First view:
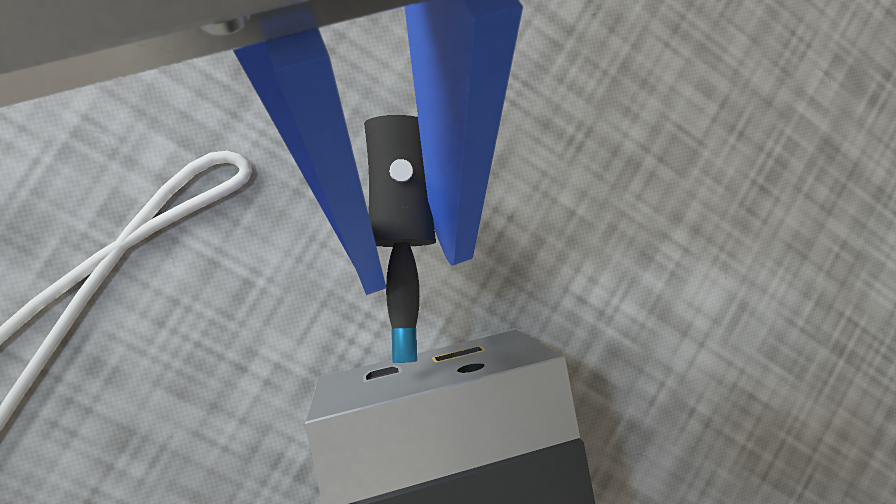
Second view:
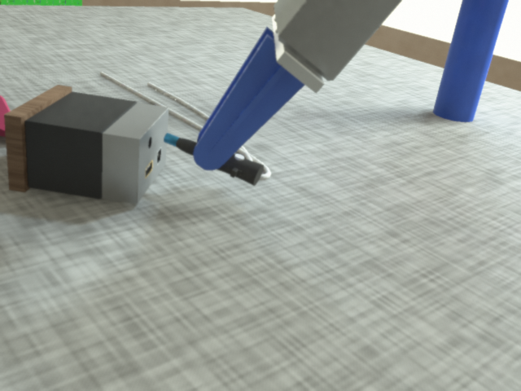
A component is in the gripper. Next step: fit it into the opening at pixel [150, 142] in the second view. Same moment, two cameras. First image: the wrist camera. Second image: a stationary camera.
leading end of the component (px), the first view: x=404, y=362
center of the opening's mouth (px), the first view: x=470, y=367
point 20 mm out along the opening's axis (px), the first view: x=454, y=287
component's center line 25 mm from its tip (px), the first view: x=402, y=258
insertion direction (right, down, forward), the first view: [0.20, 0.98, 0.06]
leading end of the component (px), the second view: x=165, y=137
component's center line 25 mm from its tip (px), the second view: x=204, y=153
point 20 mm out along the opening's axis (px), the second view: x=185, y=148
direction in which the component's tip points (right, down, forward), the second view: [-0.91, -0.38, 0.15]
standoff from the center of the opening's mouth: 5.0 mm
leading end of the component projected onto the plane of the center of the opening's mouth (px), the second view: x=157, y=136
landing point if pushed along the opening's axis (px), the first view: x=409, y=382
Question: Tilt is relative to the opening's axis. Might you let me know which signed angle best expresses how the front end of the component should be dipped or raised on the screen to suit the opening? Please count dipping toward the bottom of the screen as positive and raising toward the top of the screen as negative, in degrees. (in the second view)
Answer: +13°
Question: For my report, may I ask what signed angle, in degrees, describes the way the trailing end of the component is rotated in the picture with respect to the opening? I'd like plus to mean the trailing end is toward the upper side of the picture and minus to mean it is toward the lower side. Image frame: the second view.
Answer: -13°
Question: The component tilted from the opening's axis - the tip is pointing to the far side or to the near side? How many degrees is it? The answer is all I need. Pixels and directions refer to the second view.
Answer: 7° to the far side
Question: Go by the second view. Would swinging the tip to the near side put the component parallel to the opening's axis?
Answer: yes
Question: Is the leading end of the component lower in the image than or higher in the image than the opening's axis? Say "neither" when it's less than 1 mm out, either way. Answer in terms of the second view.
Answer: higher
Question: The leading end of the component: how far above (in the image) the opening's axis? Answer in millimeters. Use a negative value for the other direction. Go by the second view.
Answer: +4.4
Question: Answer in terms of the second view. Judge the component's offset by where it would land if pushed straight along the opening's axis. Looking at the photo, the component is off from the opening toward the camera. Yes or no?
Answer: No
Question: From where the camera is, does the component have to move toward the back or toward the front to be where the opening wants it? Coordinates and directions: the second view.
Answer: front
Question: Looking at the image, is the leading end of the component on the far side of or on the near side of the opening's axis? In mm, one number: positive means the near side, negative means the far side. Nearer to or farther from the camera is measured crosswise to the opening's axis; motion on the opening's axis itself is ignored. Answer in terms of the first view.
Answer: +0.3
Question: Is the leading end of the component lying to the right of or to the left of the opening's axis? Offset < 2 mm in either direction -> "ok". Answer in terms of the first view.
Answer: left
